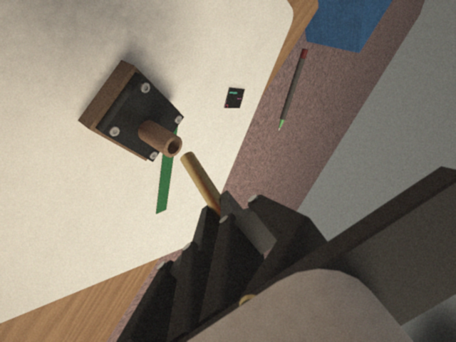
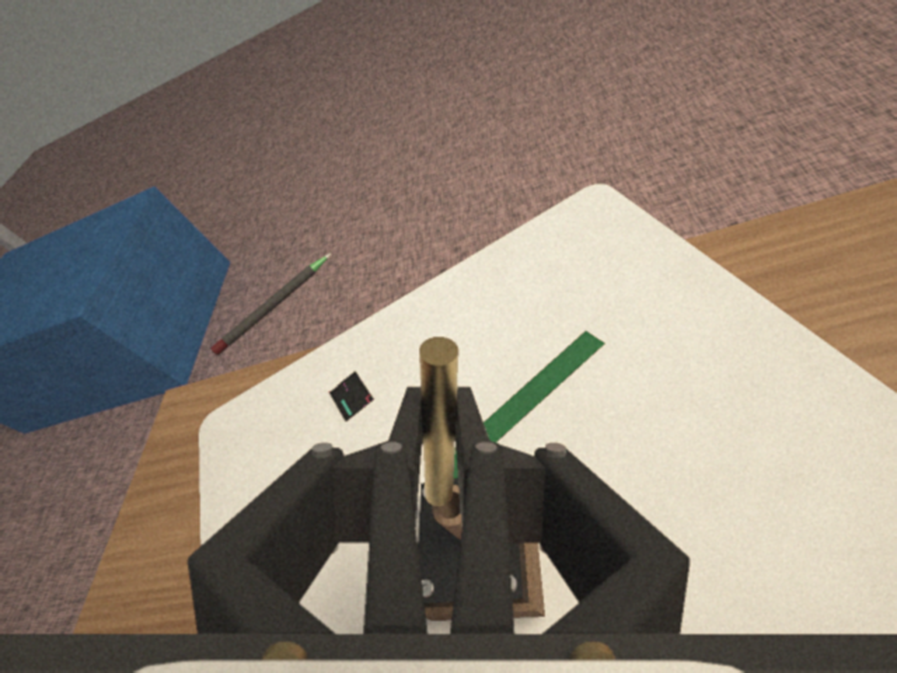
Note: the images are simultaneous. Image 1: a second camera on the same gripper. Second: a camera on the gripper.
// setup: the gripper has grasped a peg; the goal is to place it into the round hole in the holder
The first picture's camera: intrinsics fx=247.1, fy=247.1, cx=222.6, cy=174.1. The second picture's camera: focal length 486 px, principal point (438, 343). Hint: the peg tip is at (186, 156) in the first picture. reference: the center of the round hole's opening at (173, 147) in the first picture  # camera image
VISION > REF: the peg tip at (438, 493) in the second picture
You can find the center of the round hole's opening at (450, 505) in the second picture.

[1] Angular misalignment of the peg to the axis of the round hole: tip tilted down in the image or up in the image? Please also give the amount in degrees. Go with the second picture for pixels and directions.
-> Down, 6.3 degrees

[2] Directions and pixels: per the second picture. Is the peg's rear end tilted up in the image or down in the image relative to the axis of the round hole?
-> Up

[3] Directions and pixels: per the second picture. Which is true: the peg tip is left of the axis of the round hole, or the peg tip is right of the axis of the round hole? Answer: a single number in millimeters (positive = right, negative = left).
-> 1

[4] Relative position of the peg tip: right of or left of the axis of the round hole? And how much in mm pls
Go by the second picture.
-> Right, 1 mm

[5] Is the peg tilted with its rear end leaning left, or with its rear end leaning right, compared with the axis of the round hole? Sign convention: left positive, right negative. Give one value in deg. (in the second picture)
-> -21.9

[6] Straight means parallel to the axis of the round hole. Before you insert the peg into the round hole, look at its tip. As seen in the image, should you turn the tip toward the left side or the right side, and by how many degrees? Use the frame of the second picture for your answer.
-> The right side, 21.9 degrees
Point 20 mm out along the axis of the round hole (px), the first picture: (192, 159)
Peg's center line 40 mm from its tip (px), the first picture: (217, 204)
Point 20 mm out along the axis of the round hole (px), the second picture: (431, 487)
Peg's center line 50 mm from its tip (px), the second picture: (438, 415)
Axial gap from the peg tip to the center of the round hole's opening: 15 mm
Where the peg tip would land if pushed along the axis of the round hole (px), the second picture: (452, 505)
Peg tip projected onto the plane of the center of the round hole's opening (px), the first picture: (172, 147)
